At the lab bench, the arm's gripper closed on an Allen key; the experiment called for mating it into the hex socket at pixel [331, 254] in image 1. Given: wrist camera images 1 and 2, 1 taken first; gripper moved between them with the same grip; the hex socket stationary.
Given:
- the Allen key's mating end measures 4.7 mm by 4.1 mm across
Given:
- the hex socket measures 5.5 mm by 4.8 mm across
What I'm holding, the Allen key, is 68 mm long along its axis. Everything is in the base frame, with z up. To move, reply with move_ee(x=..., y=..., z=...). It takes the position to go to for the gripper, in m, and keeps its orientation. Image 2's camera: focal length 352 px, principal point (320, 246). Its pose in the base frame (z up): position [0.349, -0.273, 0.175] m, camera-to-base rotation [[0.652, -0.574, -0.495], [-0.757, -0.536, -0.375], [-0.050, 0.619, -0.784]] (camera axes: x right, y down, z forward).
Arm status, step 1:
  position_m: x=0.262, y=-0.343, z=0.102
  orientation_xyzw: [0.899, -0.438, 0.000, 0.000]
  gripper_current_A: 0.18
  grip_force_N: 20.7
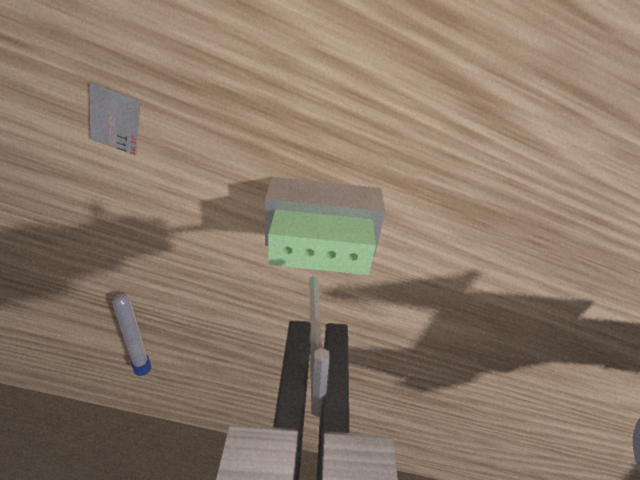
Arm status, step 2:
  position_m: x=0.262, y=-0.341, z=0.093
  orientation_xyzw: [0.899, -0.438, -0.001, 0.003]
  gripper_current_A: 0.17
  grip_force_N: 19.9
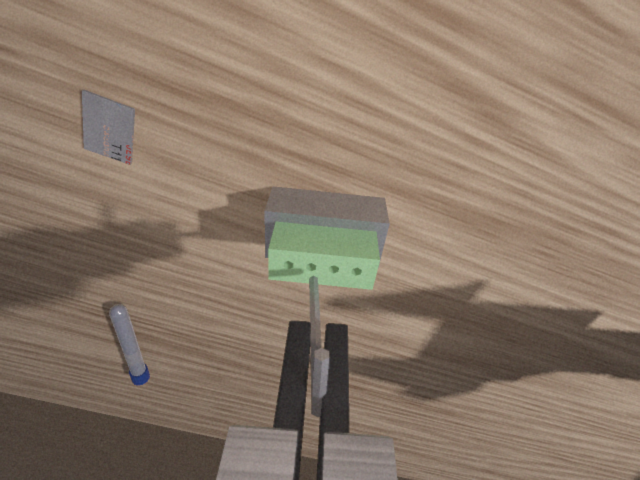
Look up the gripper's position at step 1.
x=0.262, y=-0.343, z=0.102
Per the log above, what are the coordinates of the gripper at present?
x=0.262, y=-0.341, z=0.093
